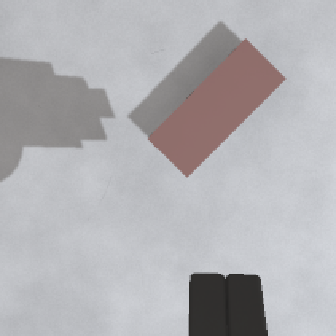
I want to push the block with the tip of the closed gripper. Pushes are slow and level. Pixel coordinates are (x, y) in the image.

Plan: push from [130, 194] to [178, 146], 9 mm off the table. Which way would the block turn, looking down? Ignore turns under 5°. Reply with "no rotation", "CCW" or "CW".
no rotation
